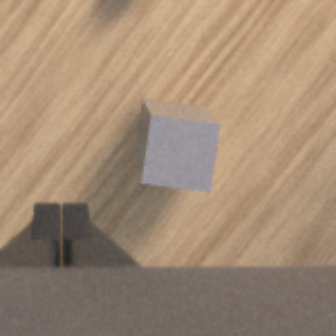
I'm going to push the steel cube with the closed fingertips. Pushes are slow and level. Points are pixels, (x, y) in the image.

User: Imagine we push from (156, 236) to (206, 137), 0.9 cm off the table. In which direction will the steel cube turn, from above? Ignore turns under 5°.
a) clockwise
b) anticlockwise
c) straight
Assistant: b
